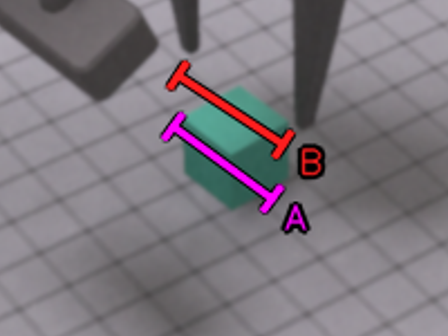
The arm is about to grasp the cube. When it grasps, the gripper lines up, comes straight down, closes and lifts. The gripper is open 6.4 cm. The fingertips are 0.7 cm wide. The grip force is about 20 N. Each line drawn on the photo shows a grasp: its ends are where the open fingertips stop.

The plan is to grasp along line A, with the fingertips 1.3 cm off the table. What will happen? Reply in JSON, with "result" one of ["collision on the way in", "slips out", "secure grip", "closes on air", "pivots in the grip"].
{"result": "secure grip"}
